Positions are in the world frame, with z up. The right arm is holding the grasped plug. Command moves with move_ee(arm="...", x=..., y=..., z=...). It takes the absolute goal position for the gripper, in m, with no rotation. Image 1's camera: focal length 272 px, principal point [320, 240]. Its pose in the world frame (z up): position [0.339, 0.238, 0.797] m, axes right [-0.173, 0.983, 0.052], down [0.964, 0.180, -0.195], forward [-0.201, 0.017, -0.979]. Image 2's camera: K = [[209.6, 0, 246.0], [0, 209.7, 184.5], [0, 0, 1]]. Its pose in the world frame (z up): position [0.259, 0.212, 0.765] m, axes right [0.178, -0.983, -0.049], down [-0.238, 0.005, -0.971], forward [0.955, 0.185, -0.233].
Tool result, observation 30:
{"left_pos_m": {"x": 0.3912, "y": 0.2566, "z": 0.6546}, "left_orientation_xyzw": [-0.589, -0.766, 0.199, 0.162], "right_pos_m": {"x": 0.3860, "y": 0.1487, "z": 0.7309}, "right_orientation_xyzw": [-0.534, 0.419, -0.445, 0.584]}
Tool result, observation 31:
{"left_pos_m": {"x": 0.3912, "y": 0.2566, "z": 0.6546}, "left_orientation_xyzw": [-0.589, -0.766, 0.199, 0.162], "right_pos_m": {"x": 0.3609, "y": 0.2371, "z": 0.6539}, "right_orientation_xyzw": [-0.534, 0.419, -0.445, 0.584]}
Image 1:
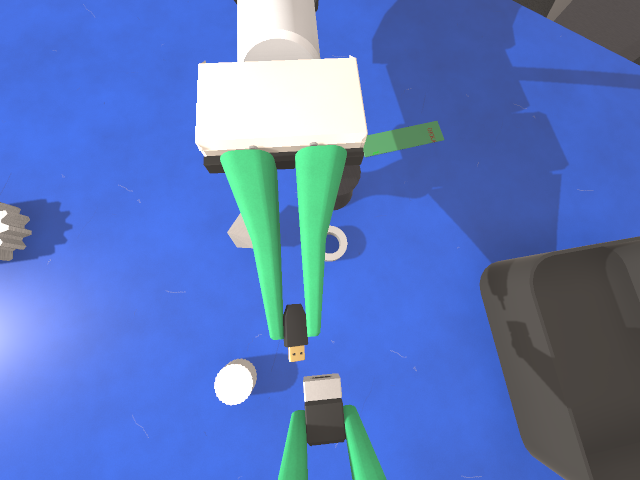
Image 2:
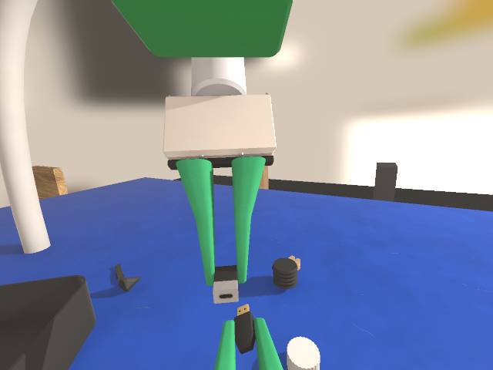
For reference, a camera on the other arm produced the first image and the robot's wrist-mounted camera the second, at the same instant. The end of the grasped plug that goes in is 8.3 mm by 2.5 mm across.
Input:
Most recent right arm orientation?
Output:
[-0.534, 0.419, -0.445, 0.584]
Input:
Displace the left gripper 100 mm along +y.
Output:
move_ee(arm="left", x=0.3912, y=0.3566, z=0.6546)
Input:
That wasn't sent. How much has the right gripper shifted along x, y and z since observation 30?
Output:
{"x": -0.0251, "y": 0.0884, "z": -0.0770}
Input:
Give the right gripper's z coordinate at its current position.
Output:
0.6539 m
